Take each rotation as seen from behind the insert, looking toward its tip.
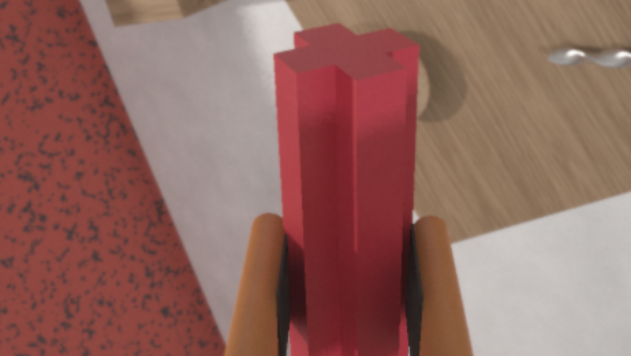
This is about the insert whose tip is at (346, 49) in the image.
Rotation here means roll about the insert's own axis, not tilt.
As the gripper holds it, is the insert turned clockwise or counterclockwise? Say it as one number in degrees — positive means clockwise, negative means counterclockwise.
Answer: +29
